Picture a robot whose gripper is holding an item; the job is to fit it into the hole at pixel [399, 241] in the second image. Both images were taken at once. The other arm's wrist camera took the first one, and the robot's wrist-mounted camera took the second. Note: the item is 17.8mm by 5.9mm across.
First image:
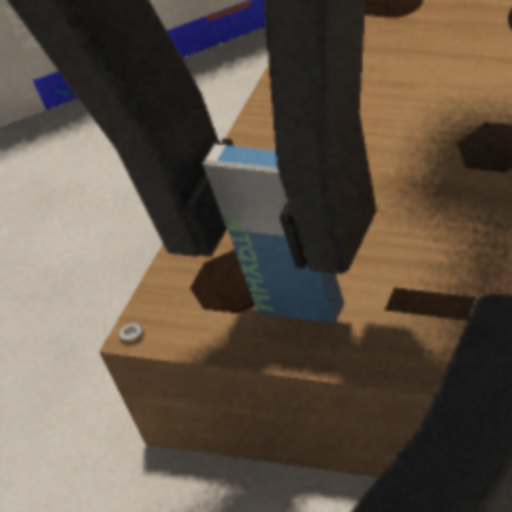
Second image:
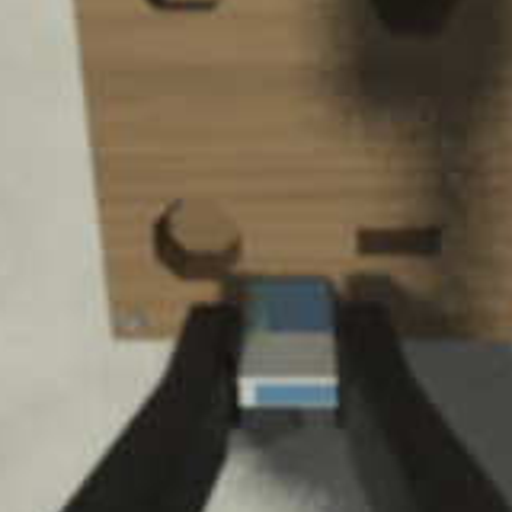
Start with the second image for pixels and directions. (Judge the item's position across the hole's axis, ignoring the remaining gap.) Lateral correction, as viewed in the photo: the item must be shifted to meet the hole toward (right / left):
Right

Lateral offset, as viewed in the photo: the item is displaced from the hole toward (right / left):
Left

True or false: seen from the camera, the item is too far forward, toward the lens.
False

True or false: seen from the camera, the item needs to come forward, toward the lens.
True

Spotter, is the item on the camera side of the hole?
No
